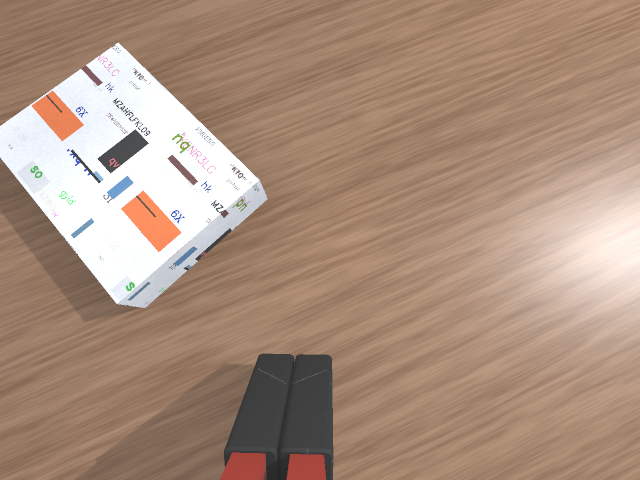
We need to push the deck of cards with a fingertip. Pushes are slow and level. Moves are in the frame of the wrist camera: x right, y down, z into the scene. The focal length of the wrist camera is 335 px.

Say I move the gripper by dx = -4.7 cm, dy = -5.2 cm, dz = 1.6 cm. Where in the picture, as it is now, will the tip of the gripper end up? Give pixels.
(166, 218)

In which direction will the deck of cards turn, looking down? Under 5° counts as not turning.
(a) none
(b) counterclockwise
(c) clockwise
a

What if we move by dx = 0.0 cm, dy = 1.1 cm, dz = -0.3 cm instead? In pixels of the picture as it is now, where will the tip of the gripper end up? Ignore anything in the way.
(294, 422)
